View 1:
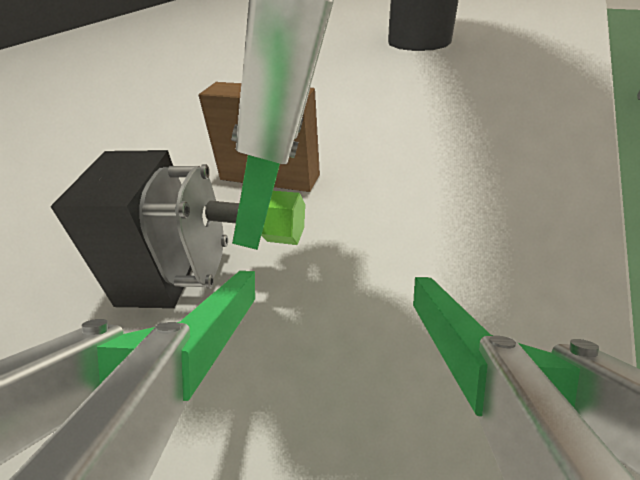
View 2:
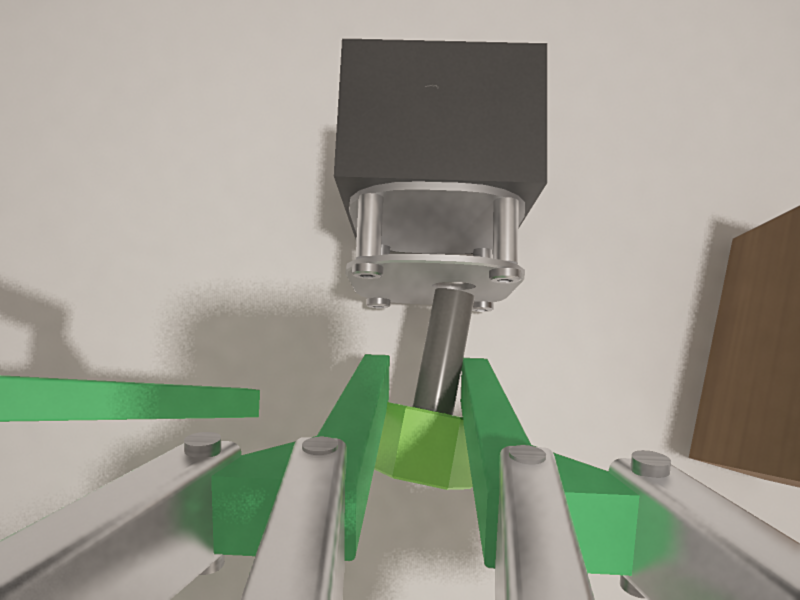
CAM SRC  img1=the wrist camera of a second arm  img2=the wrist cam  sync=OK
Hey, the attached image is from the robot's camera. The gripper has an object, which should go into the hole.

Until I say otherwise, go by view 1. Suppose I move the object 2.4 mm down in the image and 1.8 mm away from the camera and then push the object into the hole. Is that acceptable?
No. Tilt the object's tail end 5 degrees up in the image and 7 degrees away from the camera, pivoting on its tip. Then make that move, and guide it straight in.
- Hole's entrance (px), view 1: x=206, y=216
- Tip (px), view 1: x=210, y=210
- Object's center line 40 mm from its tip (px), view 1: x=298, y=219
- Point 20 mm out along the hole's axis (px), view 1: x=251, y=216
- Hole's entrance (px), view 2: x=453, y=286
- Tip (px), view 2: x=454, y=293
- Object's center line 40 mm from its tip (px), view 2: x=420, y=476
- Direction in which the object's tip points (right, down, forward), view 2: [0.20, -0.97, 0.16]
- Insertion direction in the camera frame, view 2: [0.04, -0.99, 0.16]
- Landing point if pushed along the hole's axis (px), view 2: x=455, y=283
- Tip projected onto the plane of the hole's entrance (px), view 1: x=205, y=210
